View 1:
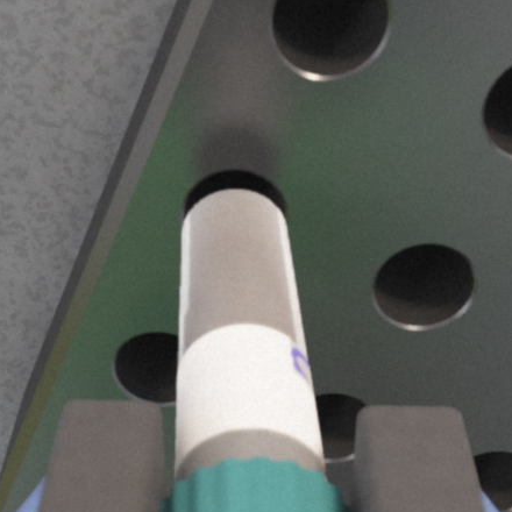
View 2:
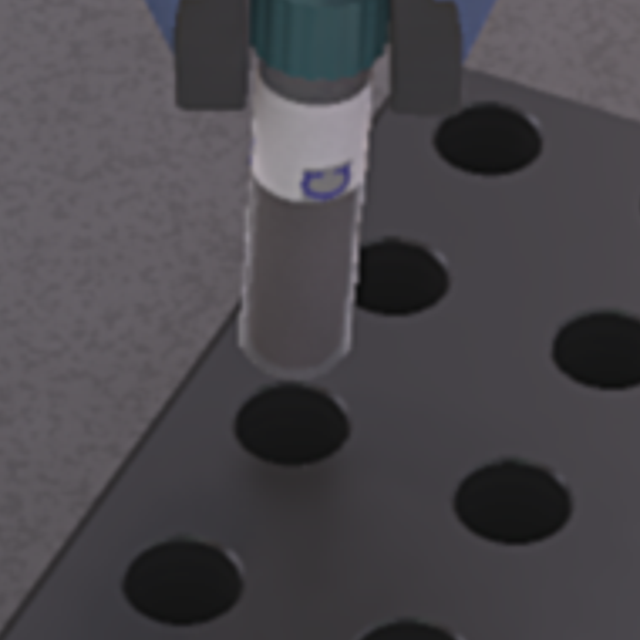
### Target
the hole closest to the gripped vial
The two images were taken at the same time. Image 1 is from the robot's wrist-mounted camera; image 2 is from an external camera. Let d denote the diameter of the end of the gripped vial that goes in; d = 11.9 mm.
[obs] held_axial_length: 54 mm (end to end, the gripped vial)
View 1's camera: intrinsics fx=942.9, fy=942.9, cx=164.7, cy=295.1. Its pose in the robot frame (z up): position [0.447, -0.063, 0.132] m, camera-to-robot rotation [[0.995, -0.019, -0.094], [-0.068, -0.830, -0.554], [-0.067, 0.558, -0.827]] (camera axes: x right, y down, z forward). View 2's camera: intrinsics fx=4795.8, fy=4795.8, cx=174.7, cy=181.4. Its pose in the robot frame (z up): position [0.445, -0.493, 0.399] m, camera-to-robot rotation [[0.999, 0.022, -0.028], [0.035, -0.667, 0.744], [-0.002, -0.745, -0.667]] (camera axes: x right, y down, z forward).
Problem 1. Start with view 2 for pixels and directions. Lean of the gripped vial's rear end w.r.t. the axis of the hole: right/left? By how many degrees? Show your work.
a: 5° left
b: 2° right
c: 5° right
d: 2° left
Tip at (294, 345)
30 mm back along its center line: (309, 138)
If it were straight, that would be at (298, 137)
The difference has a component of 11.3 px right
At about 9.6 px/mm, that's 11.3 / 9.6 = 1.2 mm
Its rear end leans asin(1.2 / 30) = 2° that way, so its tip points left
So: b
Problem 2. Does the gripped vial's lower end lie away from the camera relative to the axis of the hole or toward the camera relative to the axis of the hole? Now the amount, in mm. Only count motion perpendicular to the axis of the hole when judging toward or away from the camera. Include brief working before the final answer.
View 2: tip at (294, 345), hole at (291, 422)
View 1: tip at (234, 231), hole at (234, 217)
Let g be the gap along the axis, d the offset away from view 2's camera, and s the offset to the right in view 2
s ≈ 0.1 mm
In view 2 it looks 8.4 mm out along the axis: 0.71 g + 0.7 d = 8.4
In view 1 it looks 1.6 mm out along the axis: 0.49 g - 0.87 d - 0.04 s = 1.6
Solving: g = 8.8 mm, d = 3.1 mm
So: away, 3.1 mm
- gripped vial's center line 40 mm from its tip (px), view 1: (250, 486)
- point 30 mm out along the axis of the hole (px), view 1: (232, 368)
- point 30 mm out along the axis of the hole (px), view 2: (295, 219)
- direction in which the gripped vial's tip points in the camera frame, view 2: [-0.04, 0.74, 0.67]
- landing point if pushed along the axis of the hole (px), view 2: (293, 403)
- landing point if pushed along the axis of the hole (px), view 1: (234, 195)
